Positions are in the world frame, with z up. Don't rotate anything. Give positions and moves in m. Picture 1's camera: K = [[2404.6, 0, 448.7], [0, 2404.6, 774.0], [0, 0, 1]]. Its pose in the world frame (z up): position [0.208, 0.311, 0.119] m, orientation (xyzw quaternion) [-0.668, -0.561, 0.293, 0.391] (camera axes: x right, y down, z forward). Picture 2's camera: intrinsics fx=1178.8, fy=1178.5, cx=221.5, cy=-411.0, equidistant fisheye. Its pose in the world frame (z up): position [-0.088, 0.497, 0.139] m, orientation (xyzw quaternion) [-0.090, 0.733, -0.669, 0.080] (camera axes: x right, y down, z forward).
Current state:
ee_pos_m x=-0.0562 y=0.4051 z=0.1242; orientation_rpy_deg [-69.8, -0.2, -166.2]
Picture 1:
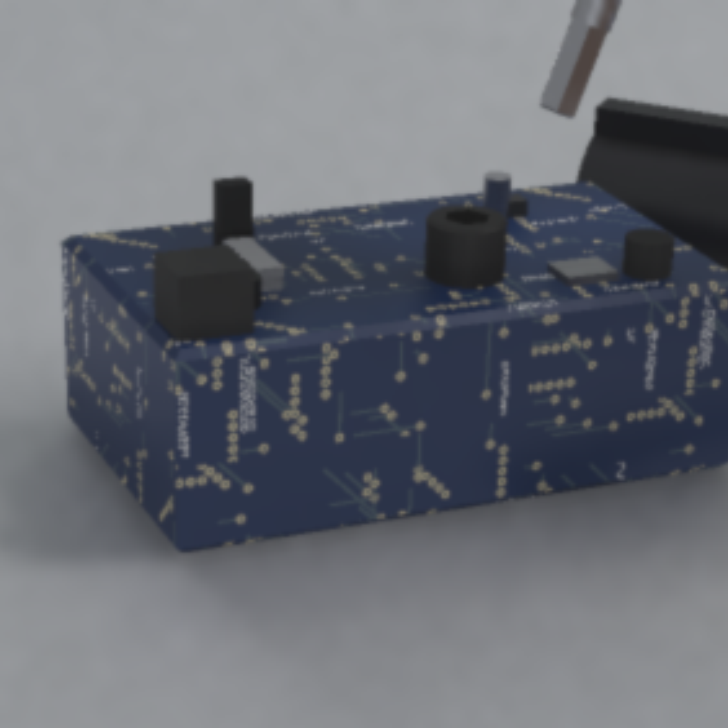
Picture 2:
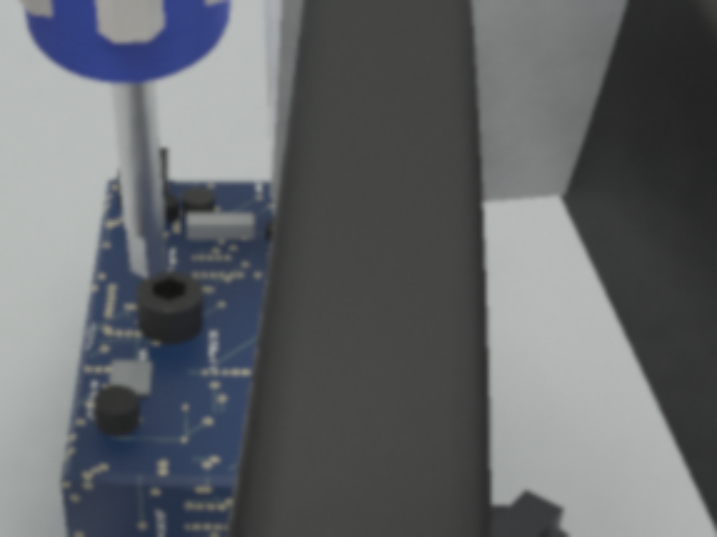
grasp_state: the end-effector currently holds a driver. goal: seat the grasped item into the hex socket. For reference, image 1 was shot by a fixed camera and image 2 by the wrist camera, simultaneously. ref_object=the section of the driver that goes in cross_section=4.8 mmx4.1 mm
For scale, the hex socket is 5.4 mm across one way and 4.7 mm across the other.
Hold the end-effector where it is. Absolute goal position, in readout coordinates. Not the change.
x=-0.0562 y=0.4051 z=0.1242
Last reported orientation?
[-69.8, -0.2, -166.2]
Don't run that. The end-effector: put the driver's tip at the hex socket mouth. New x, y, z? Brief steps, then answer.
Now at x=-0.0562 y=0.4051 z=0.1242
Move by x=0.0001 y=-0.0095 z=-0.0118
x: -0.0562 + 0.0001 = -0.0561
y: 0.4051 - 0.0095 = 0.3956
z: 0.1242 - 0.0118 = 0.1124
Final answer: x=-0.0561 y=0.3956 z=0.1124
